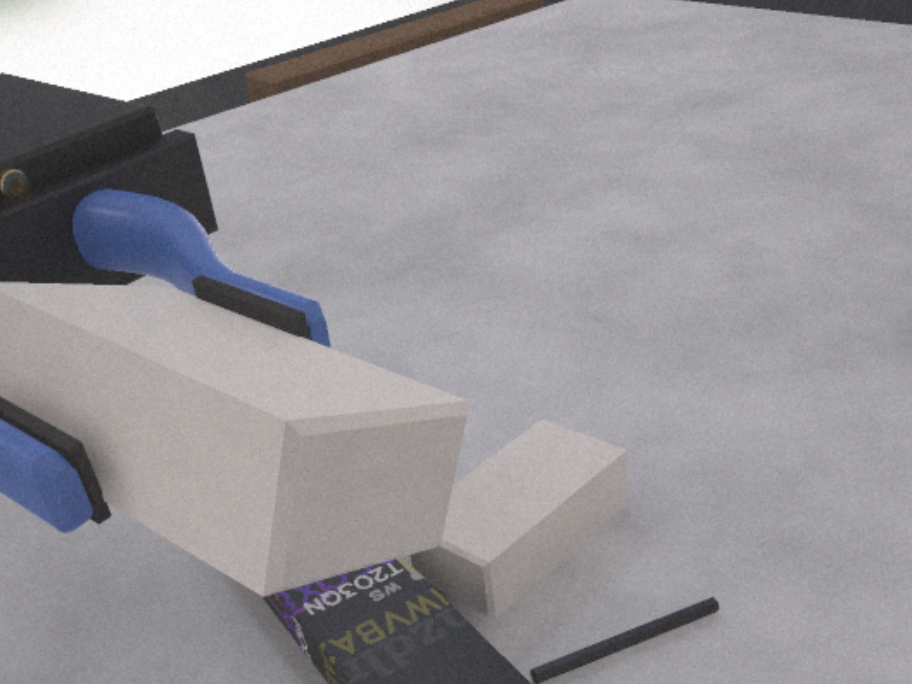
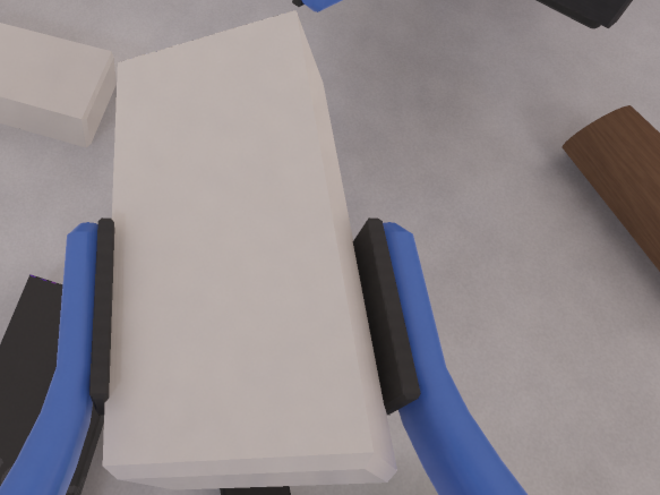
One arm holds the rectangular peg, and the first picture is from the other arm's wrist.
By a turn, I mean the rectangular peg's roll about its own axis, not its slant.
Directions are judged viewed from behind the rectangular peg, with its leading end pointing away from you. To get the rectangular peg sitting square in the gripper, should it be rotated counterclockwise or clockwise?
Clockwise
